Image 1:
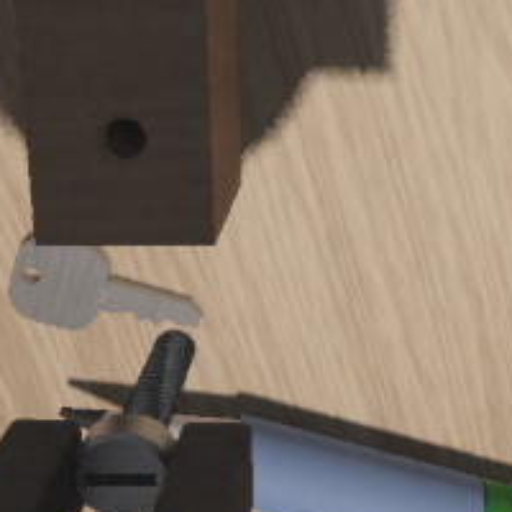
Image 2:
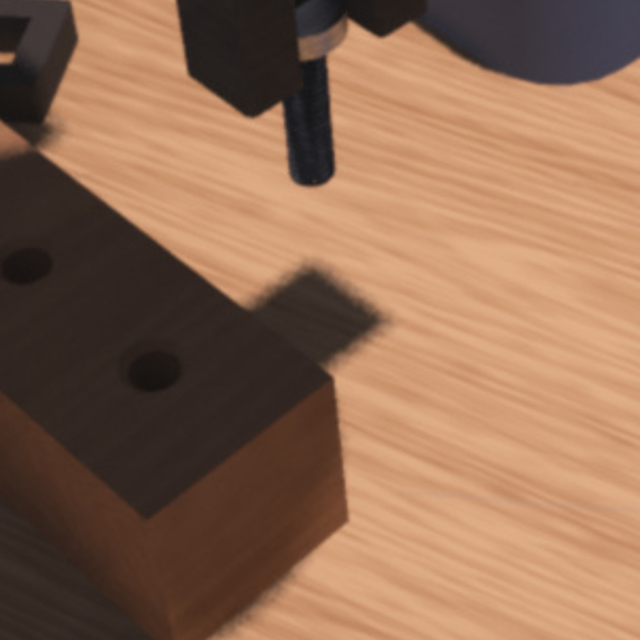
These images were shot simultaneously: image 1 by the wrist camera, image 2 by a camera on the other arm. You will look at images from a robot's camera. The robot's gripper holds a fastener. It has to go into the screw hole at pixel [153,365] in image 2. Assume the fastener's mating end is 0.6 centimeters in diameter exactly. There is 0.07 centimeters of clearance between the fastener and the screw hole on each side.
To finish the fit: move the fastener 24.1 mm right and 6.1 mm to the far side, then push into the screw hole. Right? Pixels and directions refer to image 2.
Not yet. That move goes the wrong way. Shift the fastener 24.1 mm left and 6.1 mm to the far side. Then push it straight in.
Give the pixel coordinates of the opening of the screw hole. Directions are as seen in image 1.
(123, 140)
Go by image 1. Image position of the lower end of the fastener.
(175, 347)
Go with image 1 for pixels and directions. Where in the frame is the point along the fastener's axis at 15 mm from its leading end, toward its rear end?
(149, 411)
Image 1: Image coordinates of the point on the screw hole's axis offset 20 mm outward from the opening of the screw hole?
(87, 178)
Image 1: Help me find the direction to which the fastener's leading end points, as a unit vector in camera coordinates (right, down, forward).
[-0.01, -0.24, 0.97]
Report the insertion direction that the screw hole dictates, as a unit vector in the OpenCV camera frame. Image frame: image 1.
[-0.01, -0.22, 0.97]
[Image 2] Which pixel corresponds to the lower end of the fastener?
(312, 172)
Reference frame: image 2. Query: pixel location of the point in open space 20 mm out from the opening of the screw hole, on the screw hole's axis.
(133, 266)
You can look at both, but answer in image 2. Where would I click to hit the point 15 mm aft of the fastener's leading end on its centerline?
(304, 83)
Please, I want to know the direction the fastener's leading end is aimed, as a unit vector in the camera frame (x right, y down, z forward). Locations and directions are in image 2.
[-0.03, 0.73, 0.68]
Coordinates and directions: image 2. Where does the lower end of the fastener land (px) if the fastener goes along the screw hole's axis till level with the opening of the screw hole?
(333, 367)
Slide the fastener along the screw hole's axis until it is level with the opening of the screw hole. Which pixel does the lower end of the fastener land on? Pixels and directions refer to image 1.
(220, 239)
